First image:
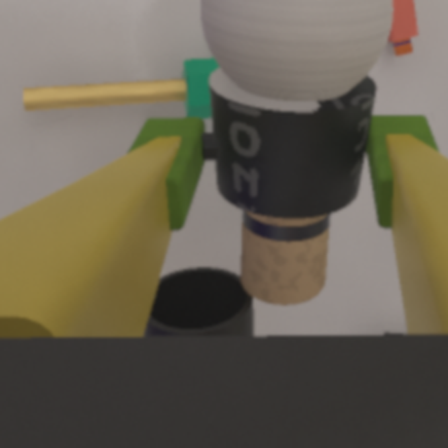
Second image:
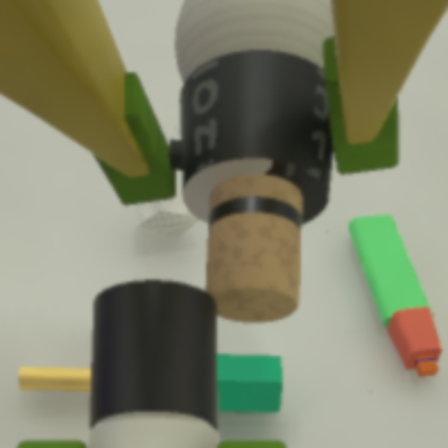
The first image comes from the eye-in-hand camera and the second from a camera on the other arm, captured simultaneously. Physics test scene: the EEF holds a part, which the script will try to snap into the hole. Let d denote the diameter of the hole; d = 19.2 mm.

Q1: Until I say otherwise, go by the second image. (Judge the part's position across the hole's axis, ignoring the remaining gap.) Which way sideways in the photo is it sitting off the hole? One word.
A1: right

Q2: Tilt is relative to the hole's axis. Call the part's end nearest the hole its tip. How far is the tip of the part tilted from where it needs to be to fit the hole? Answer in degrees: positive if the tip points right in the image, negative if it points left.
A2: -3°

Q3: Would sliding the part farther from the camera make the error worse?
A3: Yes

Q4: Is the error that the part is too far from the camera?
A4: Yes
